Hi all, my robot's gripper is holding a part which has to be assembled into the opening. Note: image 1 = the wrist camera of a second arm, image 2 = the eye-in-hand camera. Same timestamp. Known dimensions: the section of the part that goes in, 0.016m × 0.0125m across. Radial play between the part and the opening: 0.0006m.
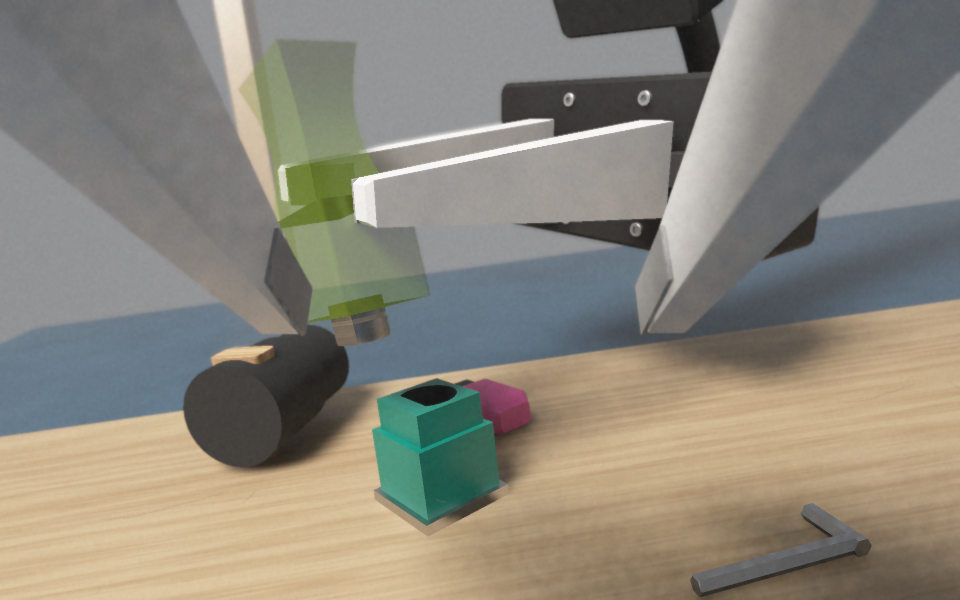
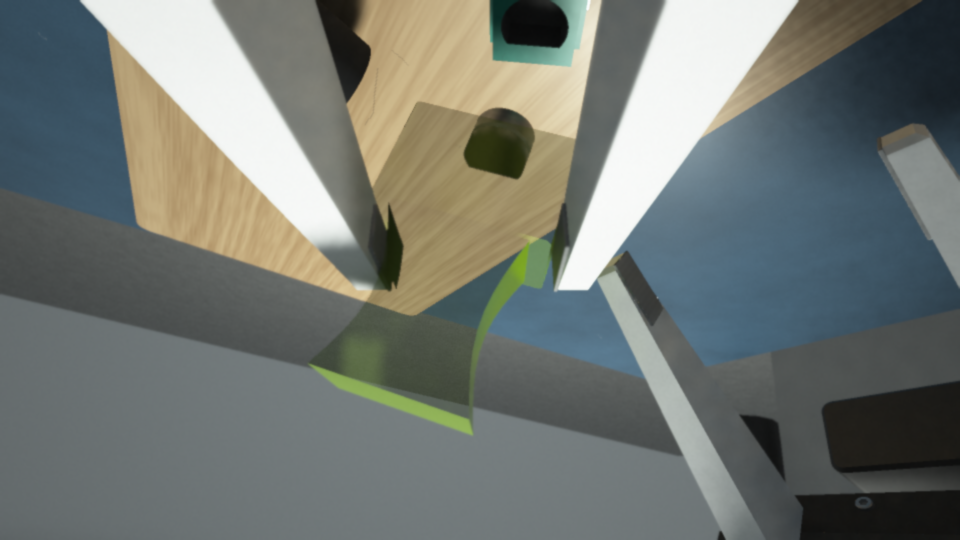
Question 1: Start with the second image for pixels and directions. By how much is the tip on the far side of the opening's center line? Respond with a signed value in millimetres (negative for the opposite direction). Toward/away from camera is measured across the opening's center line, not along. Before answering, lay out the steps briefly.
The second image: tip at (506, 129), opening at (534, 28)
The first image: tip at (362, 341), opening at (427, 395)
Let g be the gap along the axis, d the offset away from the second image's camera, and s the offset to the right in the second image
s ≈ -3.3 mm
In the second image it looks 24.4 mm out along the axis: 0.61 g + 0.79 d + 0.02 s = 24.4
In the first image it looks 17.0 mm out along the axis: 0.94 g - 0.16 d - 0.3 s = 17.0
Solving: g = 19.7 mm, d = 15.7 mm
Final answer: +15.7

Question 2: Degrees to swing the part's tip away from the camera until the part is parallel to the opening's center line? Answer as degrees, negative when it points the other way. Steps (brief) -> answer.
If it were straight, the part would be seen about 48° from end-on
It's seen about 50° from end-on
Its rear end leans 50 - 48 = 2° further from the camera, so its tip points nearer to the camera
Final answer: +2

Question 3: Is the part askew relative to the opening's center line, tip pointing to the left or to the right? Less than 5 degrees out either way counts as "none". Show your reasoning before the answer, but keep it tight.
Tip at (506, 129)
50 mm back along its center line: (439, 295)
If it were straight, that would be at (479, 303)
The difference has a component of 41.0 px to the left
At about 4.52 px/mm, that's 41.0 / 4.52 = 9.1 mm
Its rear end leans asin(9.1 / 50) = 10° that way, so its tip points to the right
Final answer: Right
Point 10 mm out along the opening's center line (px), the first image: (423, 362)
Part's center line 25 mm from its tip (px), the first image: (340, 251)
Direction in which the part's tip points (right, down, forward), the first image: [0.23, 0.97, 0.07]
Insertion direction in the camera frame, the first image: [0.11, 0.97, 0.21]
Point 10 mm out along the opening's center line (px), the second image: (530, 56)
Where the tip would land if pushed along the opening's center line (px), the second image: (515, 76)
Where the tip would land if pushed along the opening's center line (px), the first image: (373, 408)

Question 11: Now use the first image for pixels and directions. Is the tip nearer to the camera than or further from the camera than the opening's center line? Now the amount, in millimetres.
3.6 mm nearer

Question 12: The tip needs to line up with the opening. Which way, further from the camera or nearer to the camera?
Further

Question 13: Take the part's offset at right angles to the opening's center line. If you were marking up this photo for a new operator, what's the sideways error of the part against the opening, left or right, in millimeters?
Left, 15.6 mm

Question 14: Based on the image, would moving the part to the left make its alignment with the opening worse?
Yes
